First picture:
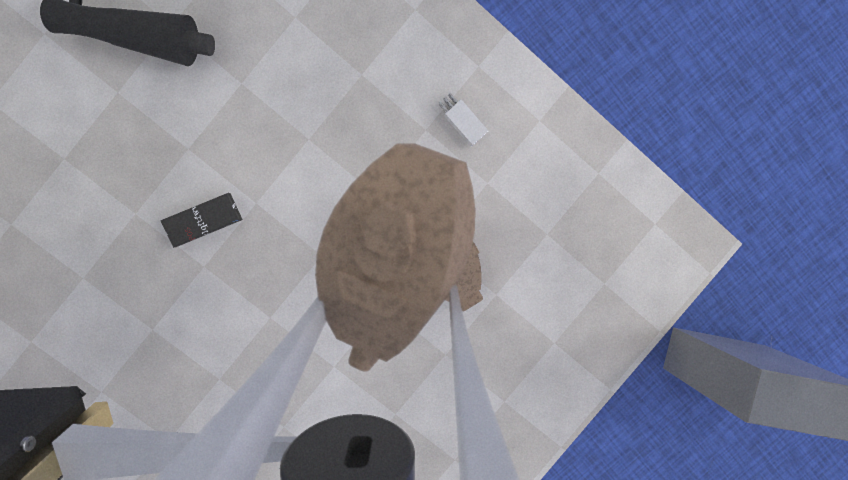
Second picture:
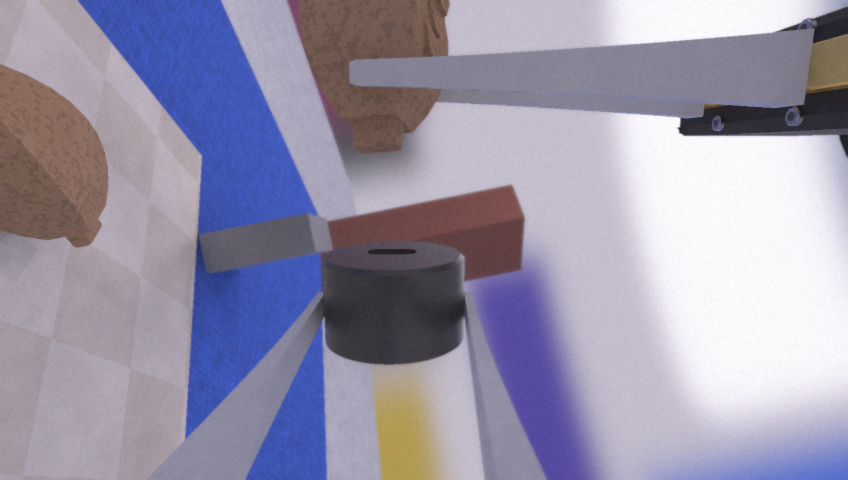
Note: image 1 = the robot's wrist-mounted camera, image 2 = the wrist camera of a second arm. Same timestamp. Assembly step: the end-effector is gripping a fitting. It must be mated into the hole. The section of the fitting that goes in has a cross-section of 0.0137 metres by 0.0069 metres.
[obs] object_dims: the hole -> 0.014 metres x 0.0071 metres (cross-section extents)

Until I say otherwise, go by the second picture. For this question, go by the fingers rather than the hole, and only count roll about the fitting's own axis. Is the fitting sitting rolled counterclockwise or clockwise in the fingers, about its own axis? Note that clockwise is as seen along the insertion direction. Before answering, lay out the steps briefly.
Across its leading end, its midline runs from [356, 150] to [399, 146]
Square in the fingers, that would run from [354, 148] to [400, 148]
So it's rolled about 16° clockwise
=> Clockwise
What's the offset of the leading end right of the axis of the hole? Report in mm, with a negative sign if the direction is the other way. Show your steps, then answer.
Leading end at [377, 148], hole at [392, 251]
Gap along the axis ≈ 29.1 mm
Pushed straight in, it lands at [379, 249]
Its miss has a component of 12.2 px left
Scale that way ≈ 3.46 px/mm
Offset = 12.2 / 3.46 = 3.5 mm
=> -3.5
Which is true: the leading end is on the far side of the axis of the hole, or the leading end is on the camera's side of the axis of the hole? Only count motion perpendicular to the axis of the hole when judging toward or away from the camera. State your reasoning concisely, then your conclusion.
The second picture: leading end at [377, 148], hole at [392, 251]
The first picture: leading end at [365, 358], hole at [358, 451]
Let g be the gap along the axis, d the offset away from the second picture's camera, and s the offset to the right in the second picture
s ≈ -3.5 mm
In the second picture it looks 29.0 mm out along the axis: 0.98 g + 0.21 d = 29.0
In the first picture it looks 2.9 mm across the axis (right is positive): 1.0 d - 0.07 s = 2.9
Solving: g = 29.0 mm, d = 2.7 mm
=> Far side
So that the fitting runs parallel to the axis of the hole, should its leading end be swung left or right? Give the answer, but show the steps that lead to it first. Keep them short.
Leading end at [377, 148]
30 mm back along its center line: [379, 48]
If it were straight, that would be at [375, 35]
The difference has a component of 4.0 px right
At about 3.61 px/mm, that's 4.0 / 3.61 = 1.1 mm
Its rear end leans asin(1.1 / 30) = 2° that way, so its leading end points left
=> Right
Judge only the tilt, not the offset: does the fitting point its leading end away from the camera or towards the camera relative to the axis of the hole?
Towards
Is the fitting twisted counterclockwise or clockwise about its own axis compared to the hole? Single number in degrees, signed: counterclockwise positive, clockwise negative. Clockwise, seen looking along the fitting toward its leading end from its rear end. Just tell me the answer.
-16
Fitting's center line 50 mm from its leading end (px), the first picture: [417, 199]
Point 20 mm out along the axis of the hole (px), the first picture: [356, 393]
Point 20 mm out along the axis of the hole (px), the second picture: [390, 181]
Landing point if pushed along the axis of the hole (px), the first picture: [367, 442]
